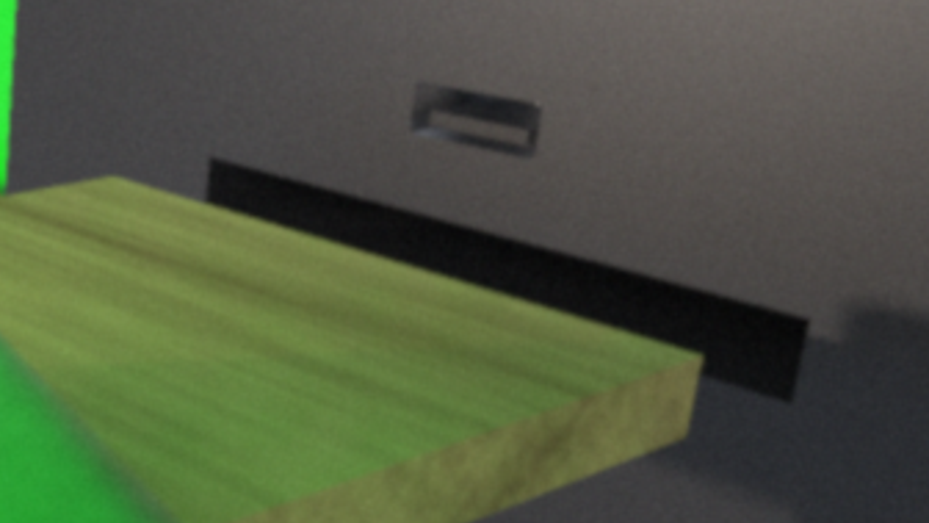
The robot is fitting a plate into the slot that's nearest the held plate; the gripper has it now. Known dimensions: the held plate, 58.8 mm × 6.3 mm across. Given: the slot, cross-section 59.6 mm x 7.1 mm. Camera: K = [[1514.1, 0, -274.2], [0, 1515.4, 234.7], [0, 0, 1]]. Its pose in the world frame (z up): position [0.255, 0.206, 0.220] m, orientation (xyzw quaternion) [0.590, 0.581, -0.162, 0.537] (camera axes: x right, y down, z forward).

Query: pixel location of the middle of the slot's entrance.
(452, 259)
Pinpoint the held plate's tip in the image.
(351, 283)
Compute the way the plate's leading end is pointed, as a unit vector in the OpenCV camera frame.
[0.86, -0.15, 0.49]
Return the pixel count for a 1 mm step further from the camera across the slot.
9.5
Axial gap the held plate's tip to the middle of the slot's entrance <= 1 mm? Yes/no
No
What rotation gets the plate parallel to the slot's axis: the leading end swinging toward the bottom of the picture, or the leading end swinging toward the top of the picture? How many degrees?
0 degrees
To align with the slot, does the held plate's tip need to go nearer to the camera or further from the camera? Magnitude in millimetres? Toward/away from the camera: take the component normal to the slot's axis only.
0.1 mm further
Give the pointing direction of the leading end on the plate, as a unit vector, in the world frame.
[0.31, 0.00, -0.95]
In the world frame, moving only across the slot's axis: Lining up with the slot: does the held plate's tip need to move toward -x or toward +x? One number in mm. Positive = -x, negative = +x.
-0.2
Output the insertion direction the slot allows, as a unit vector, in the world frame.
[0.32, 0.00, -0.95]
